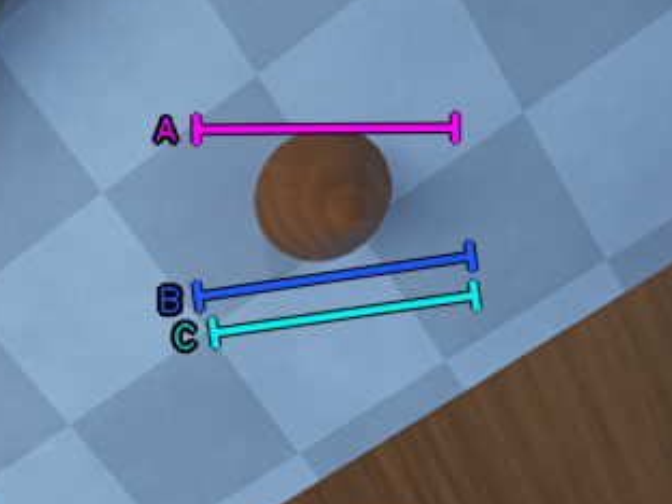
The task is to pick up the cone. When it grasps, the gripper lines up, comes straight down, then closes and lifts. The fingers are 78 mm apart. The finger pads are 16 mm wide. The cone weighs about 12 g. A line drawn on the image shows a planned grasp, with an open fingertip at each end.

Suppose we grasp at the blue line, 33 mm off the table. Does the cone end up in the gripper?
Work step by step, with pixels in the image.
Open fingertips: (198, 296) and (471, 256)
Way in: clear.
Between the pads: nothing. They close 4 mm to the side of it.
Answer: No
